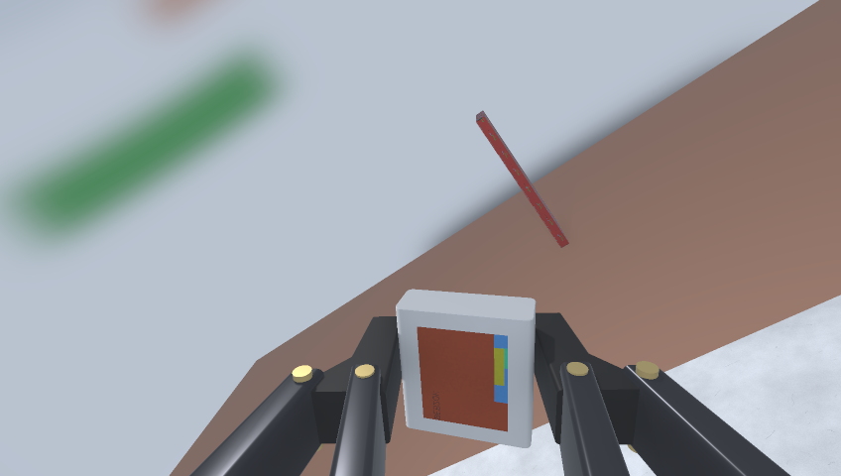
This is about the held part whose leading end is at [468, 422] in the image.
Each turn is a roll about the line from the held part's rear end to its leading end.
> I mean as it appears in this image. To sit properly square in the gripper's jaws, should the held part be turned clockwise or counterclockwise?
Counterclockwise
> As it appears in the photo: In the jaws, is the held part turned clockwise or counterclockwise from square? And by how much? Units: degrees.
13° clockwise
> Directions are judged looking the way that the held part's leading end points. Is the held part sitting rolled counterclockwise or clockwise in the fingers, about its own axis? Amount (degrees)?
13° clockwise
